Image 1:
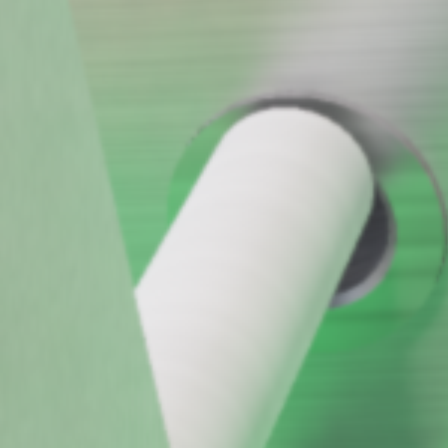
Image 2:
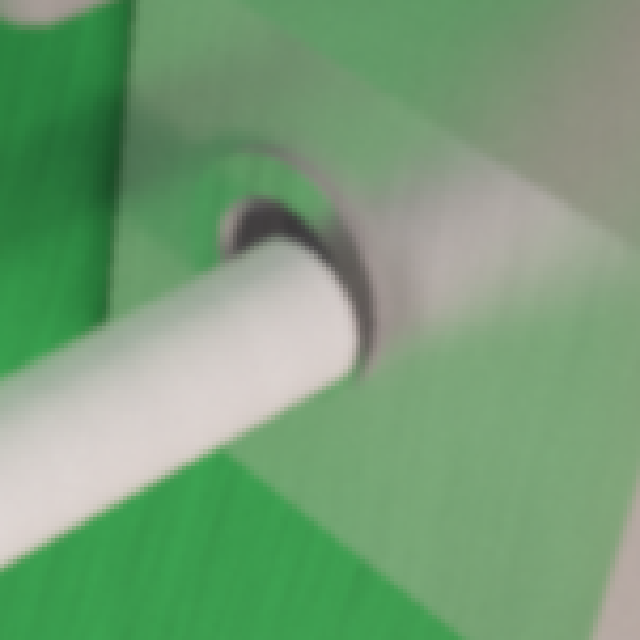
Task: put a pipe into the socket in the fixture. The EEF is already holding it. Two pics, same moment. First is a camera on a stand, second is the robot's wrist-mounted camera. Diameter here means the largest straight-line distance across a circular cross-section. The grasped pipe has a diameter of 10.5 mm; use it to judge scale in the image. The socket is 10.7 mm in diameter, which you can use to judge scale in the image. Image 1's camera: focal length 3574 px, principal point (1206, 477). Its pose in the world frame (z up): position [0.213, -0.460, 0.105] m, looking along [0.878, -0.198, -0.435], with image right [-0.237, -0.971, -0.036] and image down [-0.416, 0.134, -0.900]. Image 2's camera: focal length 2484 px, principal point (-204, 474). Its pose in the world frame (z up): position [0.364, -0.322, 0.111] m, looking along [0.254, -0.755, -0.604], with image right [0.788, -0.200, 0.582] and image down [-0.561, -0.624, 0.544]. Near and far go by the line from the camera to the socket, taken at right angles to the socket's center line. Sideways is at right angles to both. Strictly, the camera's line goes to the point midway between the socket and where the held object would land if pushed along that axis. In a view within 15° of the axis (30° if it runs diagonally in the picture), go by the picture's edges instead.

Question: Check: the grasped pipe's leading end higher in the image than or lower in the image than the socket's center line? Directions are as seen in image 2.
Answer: lower
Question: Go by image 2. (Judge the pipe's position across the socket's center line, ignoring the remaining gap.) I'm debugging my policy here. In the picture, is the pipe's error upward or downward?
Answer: Downward
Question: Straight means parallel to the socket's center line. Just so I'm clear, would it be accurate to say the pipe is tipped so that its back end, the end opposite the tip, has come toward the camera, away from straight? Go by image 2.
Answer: No
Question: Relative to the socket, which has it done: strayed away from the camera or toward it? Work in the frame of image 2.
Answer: toward
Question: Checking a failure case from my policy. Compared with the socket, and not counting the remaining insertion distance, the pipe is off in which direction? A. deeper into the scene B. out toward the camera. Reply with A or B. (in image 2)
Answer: B
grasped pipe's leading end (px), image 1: (292, 183)
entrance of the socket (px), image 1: (305, 226)
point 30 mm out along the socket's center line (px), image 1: (195, 416)
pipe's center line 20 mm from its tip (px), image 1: (230, 305)
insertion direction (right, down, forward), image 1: [-0.01, -0.44, 0.90]
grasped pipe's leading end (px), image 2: (300, 311)
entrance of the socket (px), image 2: (279, 276)
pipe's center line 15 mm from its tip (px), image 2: (132, 401)
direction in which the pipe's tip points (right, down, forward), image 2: [0.82, -0.42, 0.39]
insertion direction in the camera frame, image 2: [0.81, -0.41, 0.42]
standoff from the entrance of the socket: 1.6 mm
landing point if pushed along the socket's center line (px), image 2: (316, 302)
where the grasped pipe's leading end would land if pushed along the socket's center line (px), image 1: (297, 175)
